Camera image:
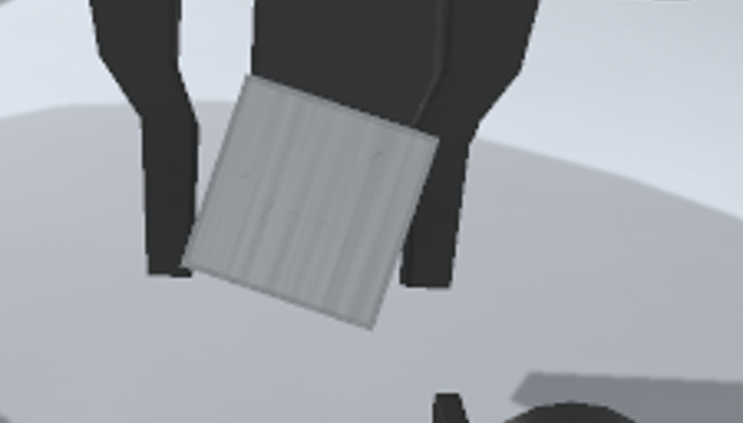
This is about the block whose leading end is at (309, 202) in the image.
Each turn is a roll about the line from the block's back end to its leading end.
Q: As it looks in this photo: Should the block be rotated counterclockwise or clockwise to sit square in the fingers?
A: counterclockwise

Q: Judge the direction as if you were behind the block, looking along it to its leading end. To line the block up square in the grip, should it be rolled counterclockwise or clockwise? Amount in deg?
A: clockwise, 16.4°
